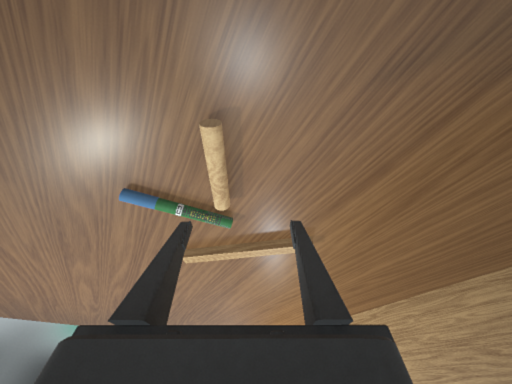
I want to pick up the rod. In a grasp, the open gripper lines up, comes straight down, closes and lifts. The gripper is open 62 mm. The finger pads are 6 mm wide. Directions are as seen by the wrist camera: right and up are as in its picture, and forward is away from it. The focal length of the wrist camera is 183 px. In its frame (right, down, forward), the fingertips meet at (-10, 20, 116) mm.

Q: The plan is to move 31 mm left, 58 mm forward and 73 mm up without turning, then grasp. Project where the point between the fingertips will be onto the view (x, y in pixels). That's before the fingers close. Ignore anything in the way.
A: (212, 135)

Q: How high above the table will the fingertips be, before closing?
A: 8 mm

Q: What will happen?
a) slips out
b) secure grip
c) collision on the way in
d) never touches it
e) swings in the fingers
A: b

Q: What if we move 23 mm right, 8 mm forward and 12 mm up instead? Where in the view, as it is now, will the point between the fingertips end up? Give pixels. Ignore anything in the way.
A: (276, 203)

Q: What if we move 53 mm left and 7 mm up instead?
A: (157, 212)

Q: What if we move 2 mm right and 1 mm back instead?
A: (243, 223)

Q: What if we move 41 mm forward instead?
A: (244, 215)

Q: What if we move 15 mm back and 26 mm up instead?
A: (238, 181)

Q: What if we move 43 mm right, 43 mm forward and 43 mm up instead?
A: (293, 165)

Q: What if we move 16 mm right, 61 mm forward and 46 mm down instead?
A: (262, 260)

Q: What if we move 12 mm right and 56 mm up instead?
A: (260, 135)
